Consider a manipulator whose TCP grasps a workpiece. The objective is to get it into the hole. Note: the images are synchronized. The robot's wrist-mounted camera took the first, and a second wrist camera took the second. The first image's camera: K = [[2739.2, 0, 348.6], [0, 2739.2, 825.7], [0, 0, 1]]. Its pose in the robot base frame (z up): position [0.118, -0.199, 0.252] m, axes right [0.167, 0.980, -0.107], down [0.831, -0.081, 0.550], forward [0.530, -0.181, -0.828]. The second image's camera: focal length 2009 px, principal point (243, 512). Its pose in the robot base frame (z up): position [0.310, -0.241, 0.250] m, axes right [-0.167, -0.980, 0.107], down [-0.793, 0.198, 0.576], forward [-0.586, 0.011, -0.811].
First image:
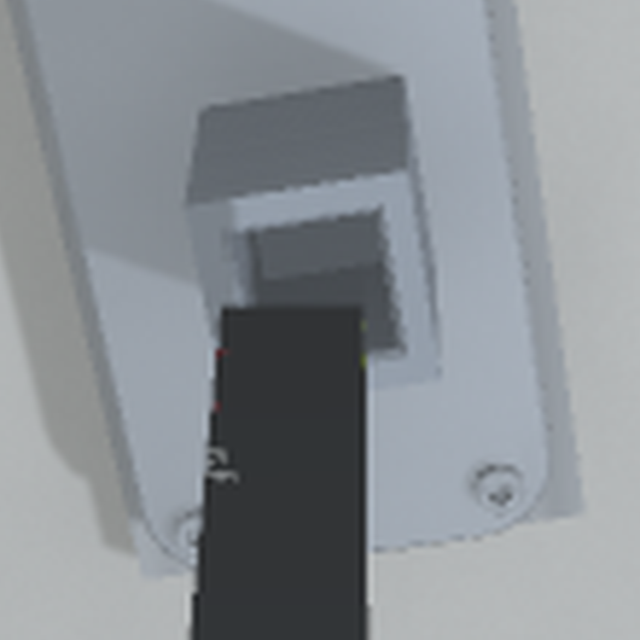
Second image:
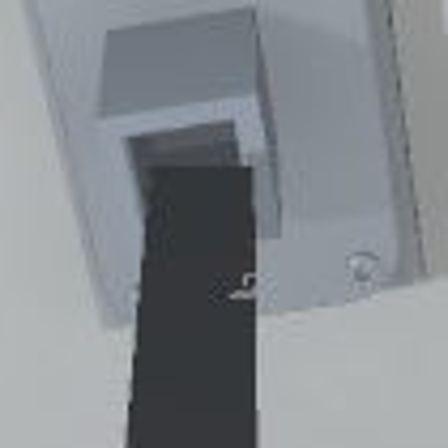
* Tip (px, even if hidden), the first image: (293, 368)
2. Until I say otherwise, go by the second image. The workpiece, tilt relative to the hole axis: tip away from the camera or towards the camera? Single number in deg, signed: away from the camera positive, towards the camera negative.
+2
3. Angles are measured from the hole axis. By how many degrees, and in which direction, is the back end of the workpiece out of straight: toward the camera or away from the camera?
2°, toward the camera
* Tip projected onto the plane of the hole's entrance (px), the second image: (203, 165)
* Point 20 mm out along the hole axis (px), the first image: (310, 390)
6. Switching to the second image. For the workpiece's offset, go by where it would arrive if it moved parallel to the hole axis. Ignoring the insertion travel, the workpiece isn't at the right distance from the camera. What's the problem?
It's too close to the camera.
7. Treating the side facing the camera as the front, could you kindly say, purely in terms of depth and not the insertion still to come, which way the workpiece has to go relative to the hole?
Toward the back
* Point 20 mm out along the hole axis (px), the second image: (188, 263)
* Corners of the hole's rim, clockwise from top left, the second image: (128, 140), (234, 123), (251, 218), (148, 234)
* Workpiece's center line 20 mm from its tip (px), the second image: (199, 296)
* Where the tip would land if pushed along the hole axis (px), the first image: (296, 315)
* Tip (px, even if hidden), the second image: (202, 211)
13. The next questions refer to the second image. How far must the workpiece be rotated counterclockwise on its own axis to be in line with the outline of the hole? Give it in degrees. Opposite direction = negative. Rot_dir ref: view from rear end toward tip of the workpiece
+10
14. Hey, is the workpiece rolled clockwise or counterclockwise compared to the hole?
Clockwise
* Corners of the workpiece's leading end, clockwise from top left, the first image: (230, 310), (355, 310), (355, 424), (233, 424)
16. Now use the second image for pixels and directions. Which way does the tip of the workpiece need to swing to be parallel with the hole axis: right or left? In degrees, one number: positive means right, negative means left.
0
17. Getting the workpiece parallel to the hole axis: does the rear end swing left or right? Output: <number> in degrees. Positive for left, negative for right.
0
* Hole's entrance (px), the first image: (314, 294)
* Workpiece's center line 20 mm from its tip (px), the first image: (289, 481)
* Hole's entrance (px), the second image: (190, 179)
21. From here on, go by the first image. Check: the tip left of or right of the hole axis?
Left
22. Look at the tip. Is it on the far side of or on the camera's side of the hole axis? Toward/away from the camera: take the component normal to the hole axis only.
Far side
